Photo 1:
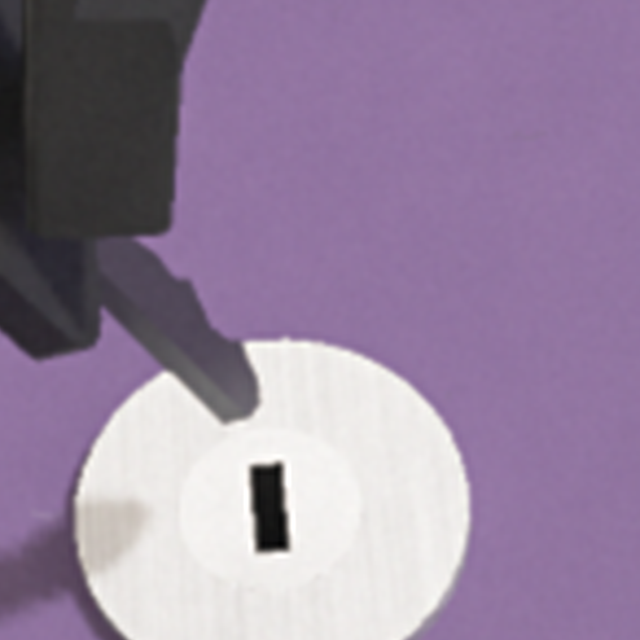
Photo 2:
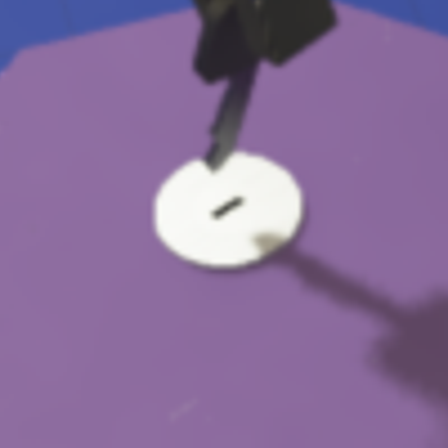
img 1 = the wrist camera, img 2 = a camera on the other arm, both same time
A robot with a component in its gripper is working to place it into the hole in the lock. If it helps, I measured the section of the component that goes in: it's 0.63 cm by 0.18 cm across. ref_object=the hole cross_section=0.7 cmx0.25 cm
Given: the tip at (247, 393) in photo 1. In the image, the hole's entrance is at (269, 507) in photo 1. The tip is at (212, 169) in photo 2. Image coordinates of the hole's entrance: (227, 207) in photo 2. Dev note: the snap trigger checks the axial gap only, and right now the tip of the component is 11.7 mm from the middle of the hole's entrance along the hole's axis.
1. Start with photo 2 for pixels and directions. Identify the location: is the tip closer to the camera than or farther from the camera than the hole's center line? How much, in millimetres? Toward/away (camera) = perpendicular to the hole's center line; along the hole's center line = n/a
Closer, 1 mm
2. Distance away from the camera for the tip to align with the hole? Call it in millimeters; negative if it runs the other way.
1
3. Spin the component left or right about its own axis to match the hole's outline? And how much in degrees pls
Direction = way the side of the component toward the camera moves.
0°
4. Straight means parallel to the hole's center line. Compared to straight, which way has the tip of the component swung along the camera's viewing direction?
Away from the camera
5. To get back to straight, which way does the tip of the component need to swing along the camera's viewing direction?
Toward the camera
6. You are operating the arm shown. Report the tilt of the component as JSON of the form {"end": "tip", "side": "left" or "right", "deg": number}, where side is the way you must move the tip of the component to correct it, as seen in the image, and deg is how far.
{"end": "tip", "side": "right", "deg": 14}
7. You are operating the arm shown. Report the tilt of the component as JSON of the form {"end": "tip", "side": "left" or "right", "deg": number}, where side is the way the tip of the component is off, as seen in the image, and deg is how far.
{"end": "tip", "side": "left", "deg": 14}
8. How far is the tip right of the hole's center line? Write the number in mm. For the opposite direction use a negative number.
-2
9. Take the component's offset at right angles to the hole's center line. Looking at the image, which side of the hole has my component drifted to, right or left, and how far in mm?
Left, 2 mm
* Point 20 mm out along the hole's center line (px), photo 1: (233, 351)
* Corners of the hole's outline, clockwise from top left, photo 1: (246, 464), (283, 460), (292, 552), (254, 555)
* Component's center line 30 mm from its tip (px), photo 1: (66, 210)
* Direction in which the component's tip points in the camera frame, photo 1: [0.44, 0.44, 0.78]
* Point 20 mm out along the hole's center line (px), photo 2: (217, 131)
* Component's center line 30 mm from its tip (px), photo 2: (243, 60)
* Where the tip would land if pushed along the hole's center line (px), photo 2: (218, 212)
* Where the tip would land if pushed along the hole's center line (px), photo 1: (267, 482)
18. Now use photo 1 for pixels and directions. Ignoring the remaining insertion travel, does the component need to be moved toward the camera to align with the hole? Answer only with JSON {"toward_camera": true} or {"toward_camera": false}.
{"toward_camera": true}
